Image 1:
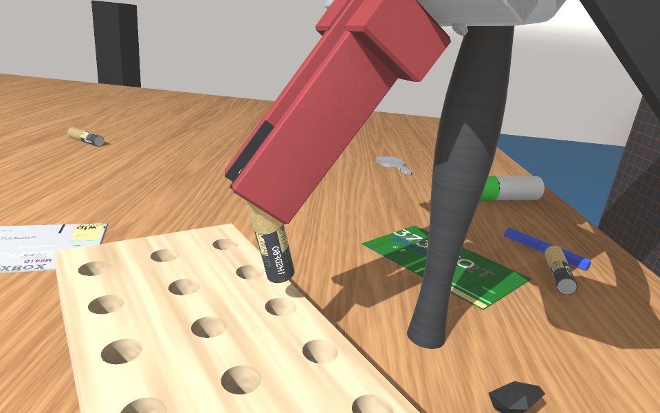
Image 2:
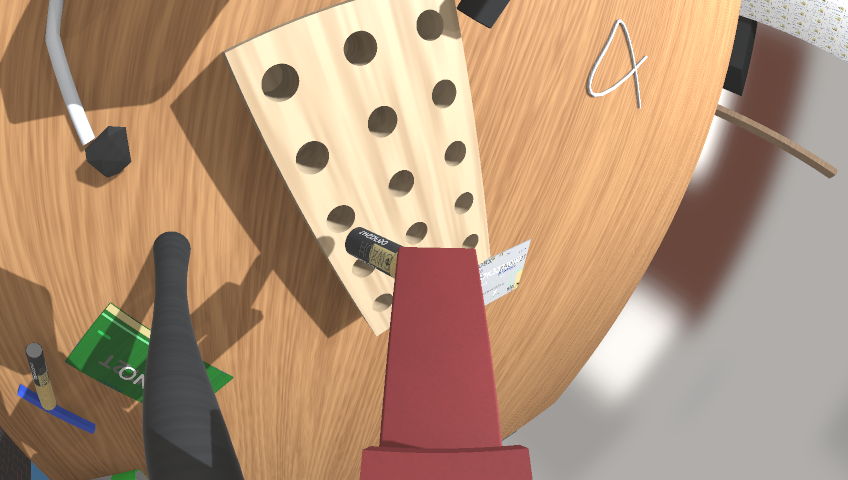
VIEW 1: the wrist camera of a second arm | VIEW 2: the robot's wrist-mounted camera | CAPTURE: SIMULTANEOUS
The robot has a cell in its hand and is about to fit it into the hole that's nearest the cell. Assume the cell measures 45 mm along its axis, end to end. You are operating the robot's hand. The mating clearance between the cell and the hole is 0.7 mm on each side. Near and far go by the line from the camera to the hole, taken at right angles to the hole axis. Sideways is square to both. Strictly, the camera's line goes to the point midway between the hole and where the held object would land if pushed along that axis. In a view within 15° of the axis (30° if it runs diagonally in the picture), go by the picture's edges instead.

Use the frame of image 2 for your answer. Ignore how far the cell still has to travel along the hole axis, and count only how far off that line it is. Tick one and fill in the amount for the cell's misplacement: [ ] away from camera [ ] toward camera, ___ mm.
Away from camera, 2.1 mm
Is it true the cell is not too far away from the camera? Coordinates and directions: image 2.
No
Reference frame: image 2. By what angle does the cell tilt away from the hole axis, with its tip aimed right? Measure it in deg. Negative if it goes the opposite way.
-17
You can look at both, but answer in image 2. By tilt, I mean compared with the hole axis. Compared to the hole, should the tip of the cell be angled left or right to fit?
Right.
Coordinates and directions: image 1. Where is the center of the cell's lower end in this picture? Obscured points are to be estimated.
(281, 274)
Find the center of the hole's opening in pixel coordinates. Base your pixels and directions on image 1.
(280, 306)
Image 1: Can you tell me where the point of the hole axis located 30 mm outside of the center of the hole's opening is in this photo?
(285, 235)
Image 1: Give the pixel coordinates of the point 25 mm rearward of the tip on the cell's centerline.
(266, 218)
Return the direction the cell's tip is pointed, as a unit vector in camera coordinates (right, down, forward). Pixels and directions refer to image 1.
[0.15, 0.85, 0.51]
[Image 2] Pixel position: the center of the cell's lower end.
(355, 240)
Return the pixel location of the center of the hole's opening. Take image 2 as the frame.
(341, 219)
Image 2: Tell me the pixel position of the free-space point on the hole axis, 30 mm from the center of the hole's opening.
(377, 262)
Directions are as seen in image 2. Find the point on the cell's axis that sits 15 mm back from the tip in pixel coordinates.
(385, 255)
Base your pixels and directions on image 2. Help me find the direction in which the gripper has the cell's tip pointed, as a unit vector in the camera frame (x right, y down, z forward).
[-0.76, -0.31, 0.56]
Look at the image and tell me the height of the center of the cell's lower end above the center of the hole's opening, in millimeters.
12.7 mm
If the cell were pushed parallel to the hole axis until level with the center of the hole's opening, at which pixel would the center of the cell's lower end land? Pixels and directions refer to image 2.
(342, 224)
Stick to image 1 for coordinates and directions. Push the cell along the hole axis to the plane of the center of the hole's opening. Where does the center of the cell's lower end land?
(279, 303)
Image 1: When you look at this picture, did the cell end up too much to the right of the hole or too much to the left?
left
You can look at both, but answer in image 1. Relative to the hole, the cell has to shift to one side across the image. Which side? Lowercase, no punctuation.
right
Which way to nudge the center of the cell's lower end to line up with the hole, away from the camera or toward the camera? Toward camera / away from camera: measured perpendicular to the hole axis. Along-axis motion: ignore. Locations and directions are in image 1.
toward
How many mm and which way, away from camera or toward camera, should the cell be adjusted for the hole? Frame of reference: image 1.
2.1 mm toward the camera.
